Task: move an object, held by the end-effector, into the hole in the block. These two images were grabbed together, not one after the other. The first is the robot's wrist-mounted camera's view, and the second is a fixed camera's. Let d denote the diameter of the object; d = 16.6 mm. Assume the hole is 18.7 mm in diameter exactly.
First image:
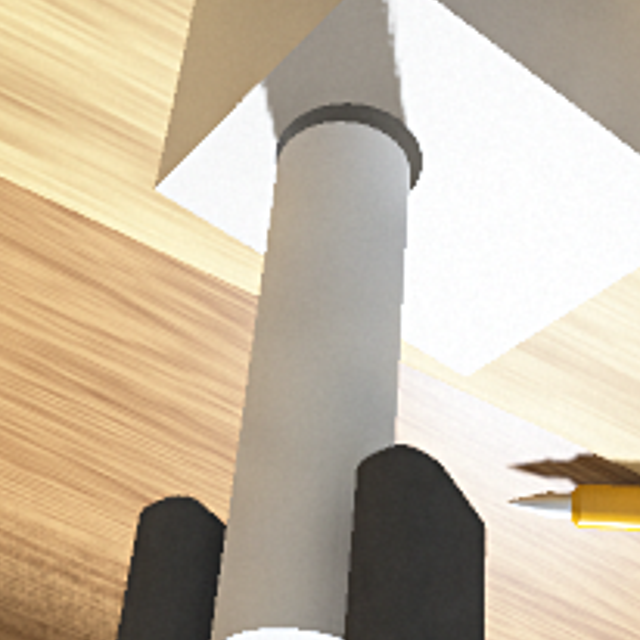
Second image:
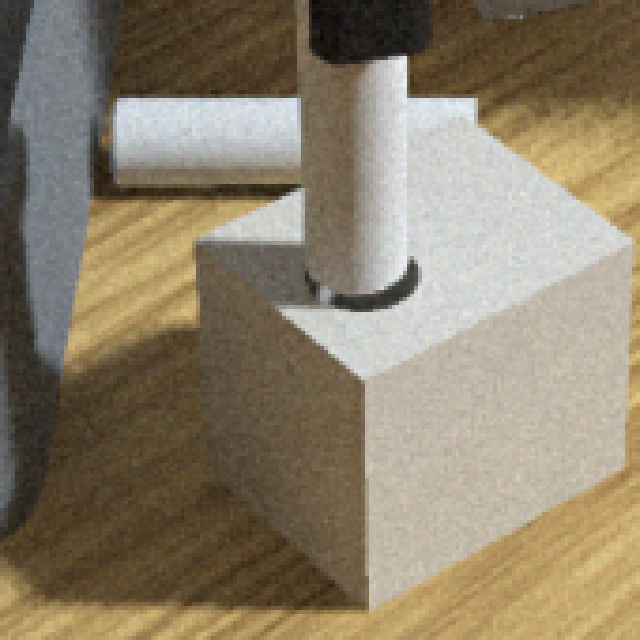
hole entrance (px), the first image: (348, 161)
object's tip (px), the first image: (343, 168)
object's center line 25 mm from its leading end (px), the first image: (328, 320)
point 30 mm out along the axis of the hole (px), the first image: (331, 344)
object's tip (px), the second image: (356, 266)
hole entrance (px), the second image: (362, 275)
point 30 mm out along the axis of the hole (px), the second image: (359, 126)
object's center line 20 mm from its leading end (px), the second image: (354, 167)
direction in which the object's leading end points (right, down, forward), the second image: [-0.04, 0.76, 0.65]
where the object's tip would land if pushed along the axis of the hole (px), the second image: (356, 276)
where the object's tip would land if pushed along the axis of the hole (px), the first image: (344, 155)

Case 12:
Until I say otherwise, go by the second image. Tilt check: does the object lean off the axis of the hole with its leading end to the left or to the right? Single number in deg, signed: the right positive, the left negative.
0

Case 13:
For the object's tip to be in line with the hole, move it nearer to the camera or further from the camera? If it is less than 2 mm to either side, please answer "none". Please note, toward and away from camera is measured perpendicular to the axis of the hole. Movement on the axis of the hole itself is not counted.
none

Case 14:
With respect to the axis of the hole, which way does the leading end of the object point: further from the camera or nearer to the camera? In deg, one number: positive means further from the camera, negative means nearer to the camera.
0

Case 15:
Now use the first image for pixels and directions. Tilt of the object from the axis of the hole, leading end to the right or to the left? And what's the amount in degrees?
0°
